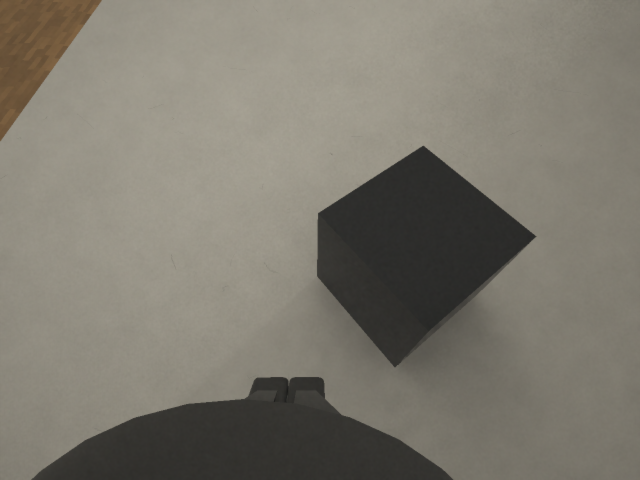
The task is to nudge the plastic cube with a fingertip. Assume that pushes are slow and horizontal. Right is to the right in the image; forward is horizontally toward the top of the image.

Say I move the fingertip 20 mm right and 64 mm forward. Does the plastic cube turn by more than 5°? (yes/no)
yes

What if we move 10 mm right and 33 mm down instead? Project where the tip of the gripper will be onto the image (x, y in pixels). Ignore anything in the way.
(319, 406)

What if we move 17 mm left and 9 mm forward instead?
(235, 361)

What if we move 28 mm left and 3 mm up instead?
(192, 392)

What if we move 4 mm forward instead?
(289, 378)

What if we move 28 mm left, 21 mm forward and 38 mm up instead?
(163, 276)
